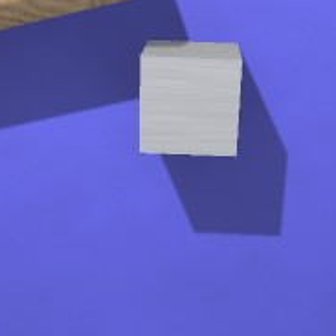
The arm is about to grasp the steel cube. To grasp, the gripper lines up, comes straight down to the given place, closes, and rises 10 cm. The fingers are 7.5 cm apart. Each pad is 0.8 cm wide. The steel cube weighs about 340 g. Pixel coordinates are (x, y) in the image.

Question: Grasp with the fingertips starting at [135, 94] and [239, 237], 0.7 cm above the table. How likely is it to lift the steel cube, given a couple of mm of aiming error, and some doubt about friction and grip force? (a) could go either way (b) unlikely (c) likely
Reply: b
